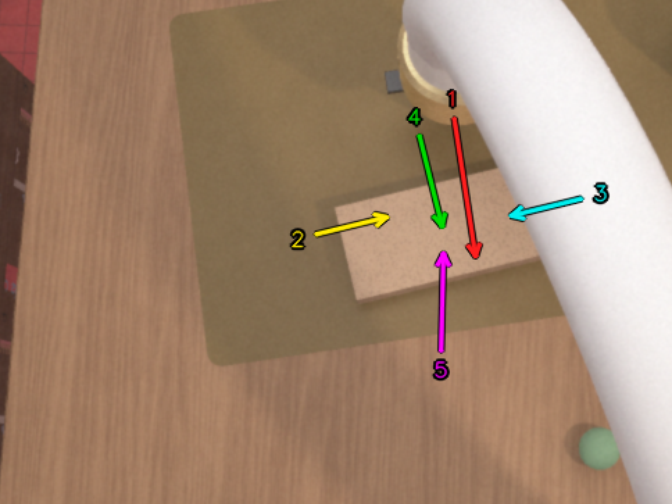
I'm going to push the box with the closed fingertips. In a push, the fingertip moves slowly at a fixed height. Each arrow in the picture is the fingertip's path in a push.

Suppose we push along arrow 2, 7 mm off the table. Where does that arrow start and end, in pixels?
From [316, 234] to [386, 217]

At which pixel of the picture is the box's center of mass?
[441, 233]

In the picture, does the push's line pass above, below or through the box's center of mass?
Above it

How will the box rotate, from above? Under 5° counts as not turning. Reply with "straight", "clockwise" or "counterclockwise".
clockwise
